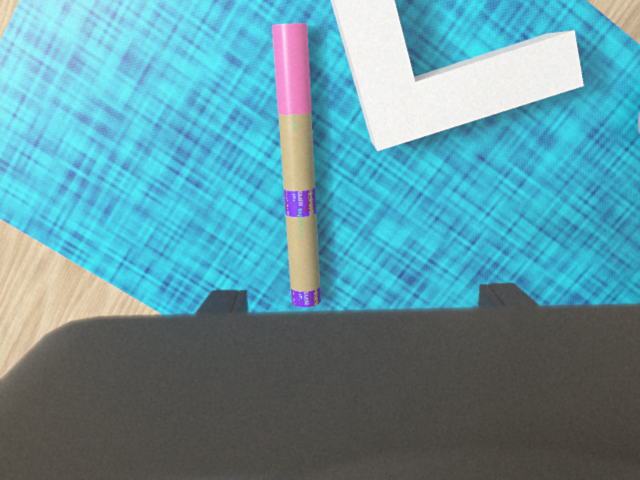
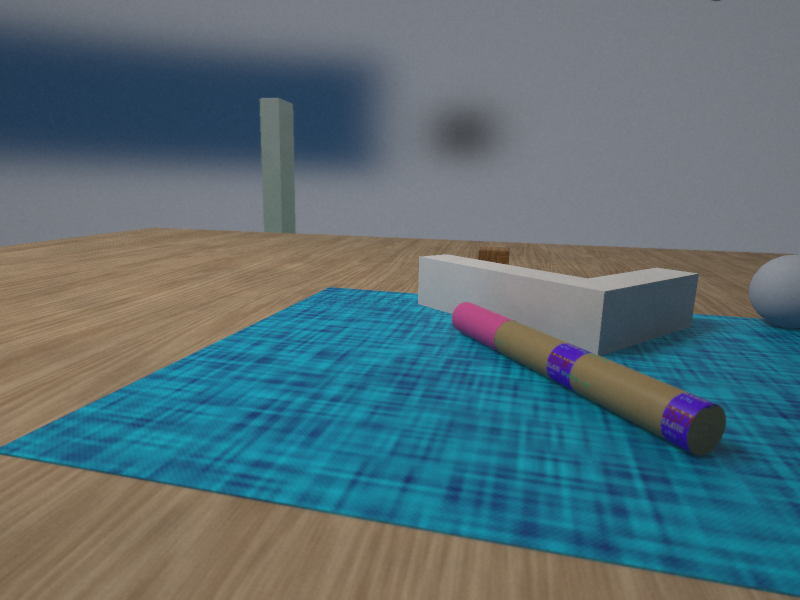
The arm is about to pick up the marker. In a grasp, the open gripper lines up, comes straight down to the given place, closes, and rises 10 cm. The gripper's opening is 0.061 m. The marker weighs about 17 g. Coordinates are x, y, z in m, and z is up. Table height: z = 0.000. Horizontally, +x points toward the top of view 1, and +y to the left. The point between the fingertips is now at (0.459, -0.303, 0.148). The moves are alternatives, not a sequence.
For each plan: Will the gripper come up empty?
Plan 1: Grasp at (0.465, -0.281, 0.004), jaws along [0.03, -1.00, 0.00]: No.
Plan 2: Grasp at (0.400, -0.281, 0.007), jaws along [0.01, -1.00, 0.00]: No.
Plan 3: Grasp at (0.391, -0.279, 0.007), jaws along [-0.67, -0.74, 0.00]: Yes.
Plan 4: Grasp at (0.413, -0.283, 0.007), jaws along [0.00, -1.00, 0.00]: No.
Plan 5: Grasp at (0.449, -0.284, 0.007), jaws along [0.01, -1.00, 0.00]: No.
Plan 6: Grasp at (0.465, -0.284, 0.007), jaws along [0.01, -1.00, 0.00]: No.
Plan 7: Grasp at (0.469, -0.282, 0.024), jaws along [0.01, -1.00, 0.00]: Yes.
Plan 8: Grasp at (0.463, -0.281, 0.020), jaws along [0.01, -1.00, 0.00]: Yes.
